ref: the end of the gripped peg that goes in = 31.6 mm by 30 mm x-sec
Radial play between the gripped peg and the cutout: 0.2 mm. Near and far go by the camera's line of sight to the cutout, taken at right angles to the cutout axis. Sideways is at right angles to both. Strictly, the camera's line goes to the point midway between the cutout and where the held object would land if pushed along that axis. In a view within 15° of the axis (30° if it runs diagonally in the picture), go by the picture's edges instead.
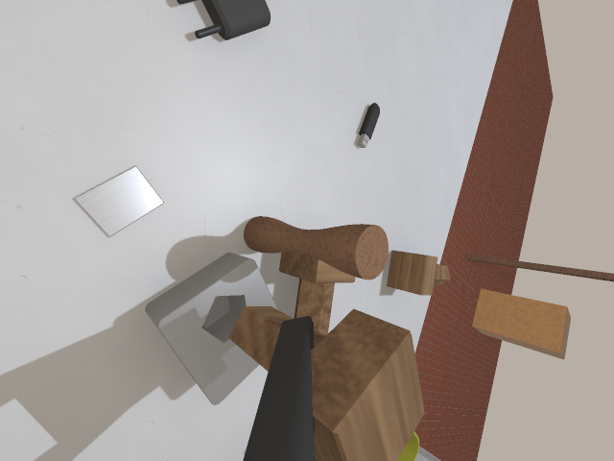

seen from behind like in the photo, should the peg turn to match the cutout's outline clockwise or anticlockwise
anticlockwise
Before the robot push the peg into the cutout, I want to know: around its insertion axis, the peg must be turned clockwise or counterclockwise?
Counterclockwise
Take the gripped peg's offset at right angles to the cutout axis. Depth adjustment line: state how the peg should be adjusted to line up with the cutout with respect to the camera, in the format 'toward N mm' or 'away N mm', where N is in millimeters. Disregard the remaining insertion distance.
toward 10 mm
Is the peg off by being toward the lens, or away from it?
Away from the lens, 10 mm.
